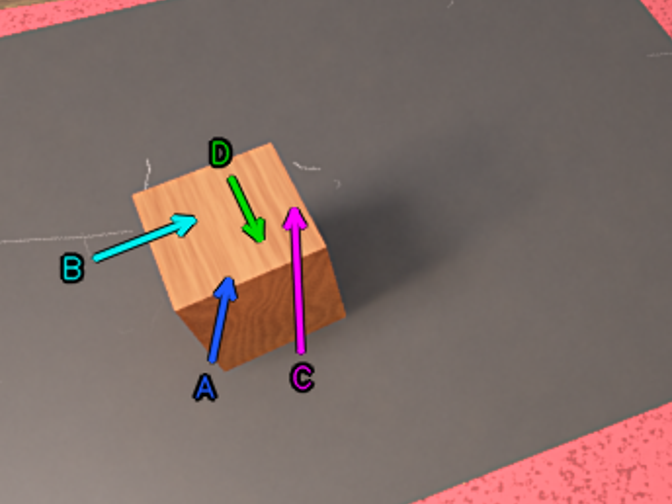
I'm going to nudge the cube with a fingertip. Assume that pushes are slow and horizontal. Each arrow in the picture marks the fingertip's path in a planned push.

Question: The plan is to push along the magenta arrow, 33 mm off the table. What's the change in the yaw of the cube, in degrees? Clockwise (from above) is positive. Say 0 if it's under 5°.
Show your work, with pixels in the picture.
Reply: The push goes from (301, 351) to (294, 210).
In the picture, it goes mostly up.
The center of mass is at (247, 260). Projected to the push's height, it's at (239, 245).
The push's line passes right of the center of mass.
Pushing up, right of the center of mass, turns it counterclockwise.
Answer: -33
